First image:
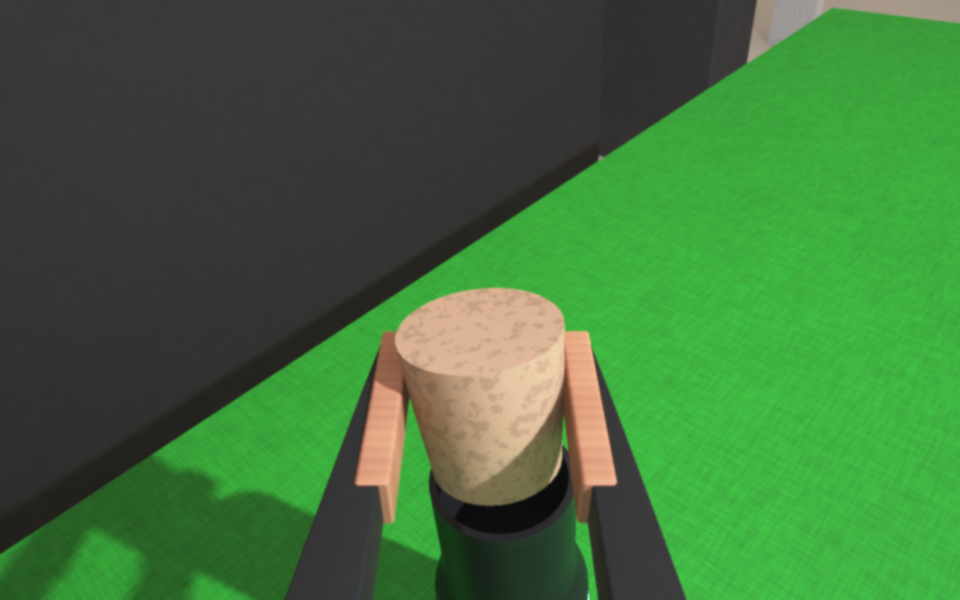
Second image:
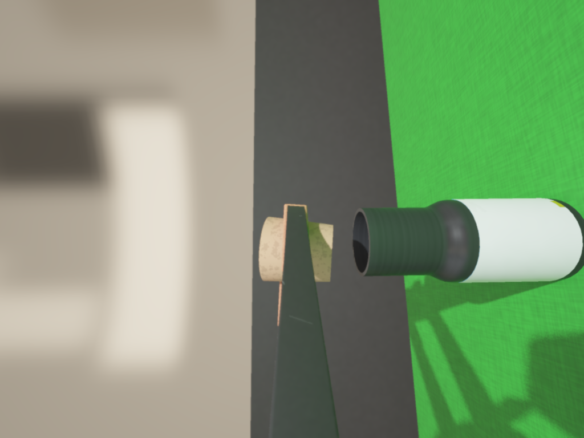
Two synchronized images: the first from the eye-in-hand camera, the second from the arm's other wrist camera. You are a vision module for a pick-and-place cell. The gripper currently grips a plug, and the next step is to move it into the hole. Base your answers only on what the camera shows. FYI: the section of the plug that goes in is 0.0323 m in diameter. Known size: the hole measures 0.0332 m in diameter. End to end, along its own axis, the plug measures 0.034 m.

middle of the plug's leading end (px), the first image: (496, 457)
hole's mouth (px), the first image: (502, 475)
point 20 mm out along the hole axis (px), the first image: (497, 421)
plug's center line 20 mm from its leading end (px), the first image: (486, 385)
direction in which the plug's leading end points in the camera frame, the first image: [0.11, 0.87, 0.48]
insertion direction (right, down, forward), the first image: [0.07, 0.78, 0.62]
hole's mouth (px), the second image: (360, 241)
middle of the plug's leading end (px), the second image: (331, 253)
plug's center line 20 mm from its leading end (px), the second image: (293, 250)
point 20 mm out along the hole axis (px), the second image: (323, 242)
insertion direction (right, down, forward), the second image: [1.00, -0.01, 0.02]
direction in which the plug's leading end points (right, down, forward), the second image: [0.99, 0.06, -0.14]
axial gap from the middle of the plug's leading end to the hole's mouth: 16.6 mm
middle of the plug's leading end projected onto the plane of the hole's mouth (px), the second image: (363, 252)
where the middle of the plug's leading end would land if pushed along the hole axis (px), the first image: (500, 502)

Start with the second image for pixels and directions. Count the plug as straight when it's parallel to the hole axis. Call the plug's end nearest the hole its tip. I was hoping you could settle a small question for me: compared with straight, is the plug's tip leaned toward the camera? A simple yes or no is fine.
Yes

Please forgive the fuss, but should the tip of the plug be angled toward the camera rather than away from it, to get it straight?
No

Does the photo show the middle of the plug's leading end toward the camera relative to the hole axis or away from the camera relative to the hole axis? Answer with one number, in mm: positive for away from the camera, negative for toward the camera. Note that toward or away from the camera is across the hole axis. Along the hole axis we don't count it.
-5.5

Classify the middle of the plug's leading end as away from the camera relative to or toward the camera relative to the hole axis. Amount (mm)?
5.5 mm toward

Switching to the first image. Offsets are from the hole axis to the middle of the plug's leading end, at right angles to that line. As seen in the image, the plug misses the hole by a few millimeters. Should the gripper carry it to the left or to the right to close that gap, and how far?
To the right, 0.9 mm

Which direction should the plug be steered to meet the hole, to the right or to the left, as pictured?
It should be steered to the right.
